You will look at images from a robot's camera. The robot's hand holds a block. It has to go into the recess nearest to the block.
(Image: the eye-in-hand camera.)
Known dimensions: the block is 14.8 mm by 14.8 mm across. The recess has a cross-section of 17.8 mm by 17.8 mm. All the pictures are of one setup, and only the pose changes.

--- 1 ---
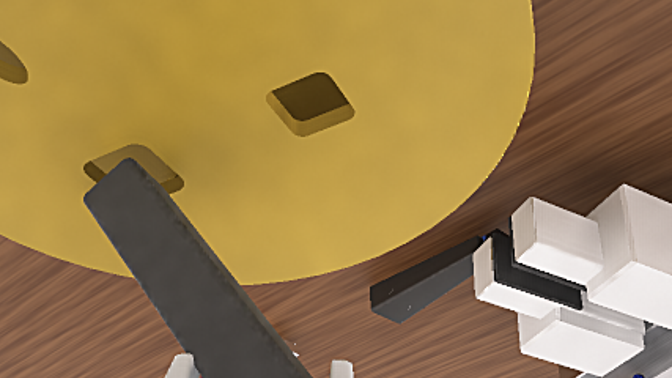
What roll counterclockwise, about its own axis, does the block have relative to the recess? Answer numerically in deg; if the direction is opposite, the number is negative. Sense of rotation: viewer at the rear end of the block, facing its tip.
-3
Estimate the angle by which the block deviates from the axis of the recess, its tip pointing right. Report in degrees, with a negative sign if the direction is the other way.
-25
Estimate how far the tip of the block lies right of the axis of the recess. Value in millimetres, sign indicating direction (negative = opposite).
-1.7
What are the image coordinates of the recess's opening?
x=134, y=176
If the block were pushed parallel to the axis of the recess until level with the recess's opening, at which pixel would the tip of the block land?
x=126, y=181

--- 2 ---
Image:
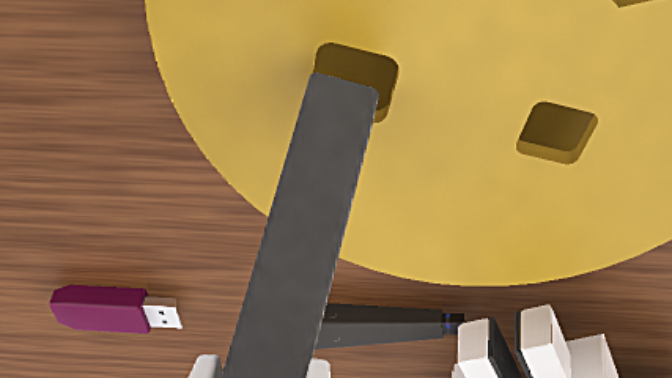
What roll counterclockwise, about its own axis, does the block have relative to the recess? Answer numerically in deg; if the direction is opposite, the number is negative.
+2
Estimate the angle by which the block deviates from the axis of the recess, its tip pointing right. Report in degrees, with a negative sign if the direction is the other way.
+5
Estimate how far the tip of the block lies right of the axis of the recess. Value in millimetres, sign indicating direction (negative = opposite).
-1.6
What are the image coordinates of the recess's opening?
x=352, y=84
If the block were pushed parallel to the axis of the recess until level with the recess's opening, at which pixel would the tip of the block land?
x=344, y=87

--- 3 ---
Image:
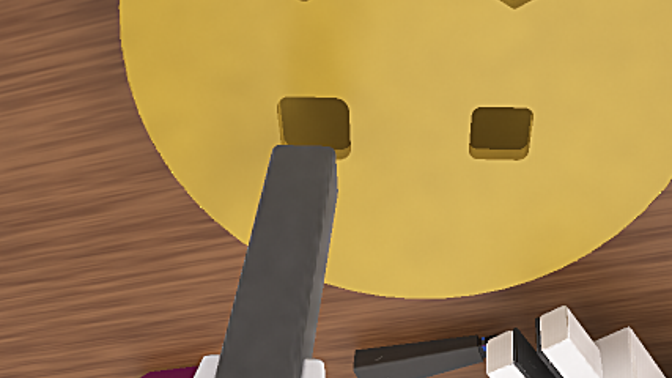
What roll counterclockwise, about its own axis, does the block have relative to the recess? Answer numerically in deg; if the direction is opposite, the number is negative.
0
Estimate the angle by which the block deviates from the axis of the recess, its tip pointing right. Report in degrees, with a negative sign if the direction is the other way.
0
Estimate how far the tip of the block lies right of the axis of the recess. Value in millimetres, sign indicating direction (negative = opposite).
0.0
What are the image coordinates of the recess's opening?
x=314, y=129
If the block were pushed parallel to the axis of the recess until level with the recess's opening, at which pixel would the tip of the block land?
x=314, y=129

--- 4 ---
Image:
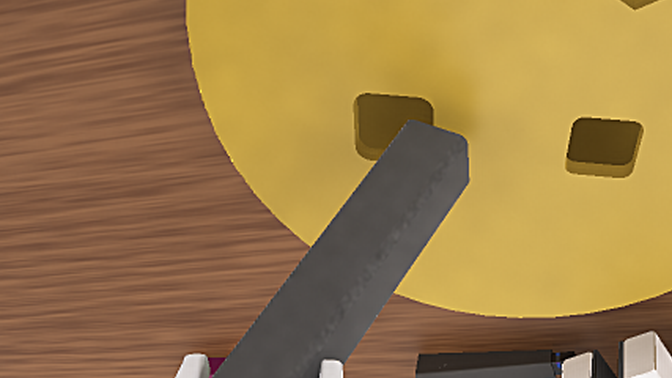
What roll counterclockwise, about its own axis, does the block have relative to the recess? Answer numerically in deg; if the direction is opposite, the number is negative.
+3
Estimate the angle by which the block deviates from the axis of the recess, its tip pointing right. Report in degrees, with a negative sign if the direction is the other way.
+19
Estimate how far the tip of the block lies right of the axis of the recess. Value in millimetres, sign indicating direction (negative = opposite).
+10.8
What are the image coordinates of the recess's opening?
x=393, y=130
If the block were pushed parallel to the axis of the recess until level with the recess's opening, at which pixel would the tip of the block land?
x=442, y=133

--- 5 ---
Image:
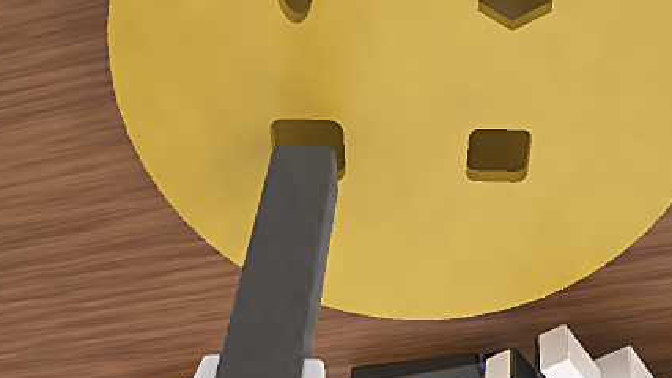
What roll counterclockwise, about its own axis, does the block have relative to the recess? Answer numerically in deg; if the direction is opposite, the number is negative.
0
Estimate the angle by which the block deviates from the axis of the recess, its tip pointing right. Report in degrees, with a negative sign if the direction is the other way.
0
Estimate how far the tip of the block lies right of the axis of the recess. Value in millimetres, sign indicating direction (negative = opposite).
+0.4
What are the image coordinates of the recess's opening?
x=308, y=151
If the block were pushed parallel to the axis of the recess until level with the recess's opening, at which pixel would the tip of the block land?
x=310, y=148

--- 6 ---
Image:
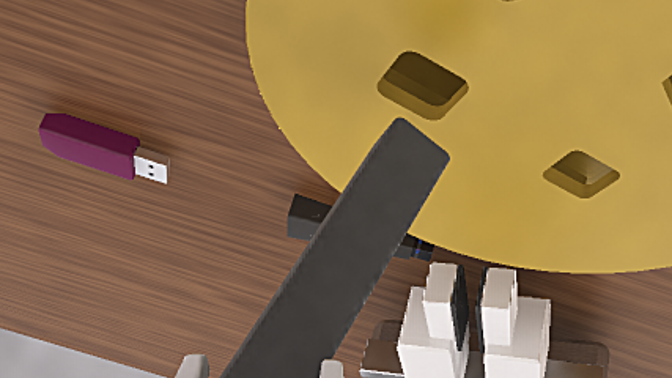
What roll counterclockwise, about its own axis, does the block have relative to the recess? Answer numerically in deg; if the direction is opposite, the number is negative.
+1
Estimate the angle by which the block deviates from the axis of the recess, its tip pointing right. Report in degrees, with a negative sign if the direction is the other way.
+13
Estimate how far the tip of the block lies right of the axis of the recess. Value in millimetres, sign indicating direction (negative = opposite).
+1.5
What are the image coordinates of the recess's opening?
x=421, y=87
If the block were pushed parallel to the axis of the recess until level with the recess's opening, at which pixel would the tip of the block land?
x=428, y=87

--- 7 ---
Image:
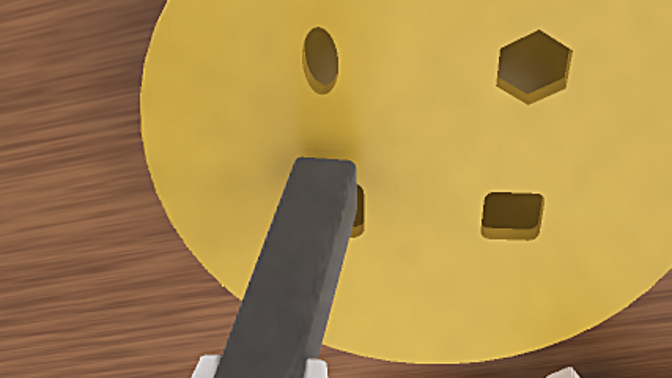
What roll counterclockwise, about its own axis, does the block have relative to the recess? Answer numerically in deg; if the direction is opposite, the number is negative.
+1
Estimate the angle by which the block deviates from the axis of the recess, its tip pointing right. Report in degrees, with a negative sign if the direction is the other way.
+4
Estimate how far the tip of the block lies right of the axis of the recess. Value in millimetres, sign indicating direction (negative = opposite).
-1.7
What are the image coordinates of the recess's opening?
x=329, y=209
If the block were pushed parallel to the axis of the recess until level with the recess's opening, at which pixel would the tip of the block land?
x=329, y=170
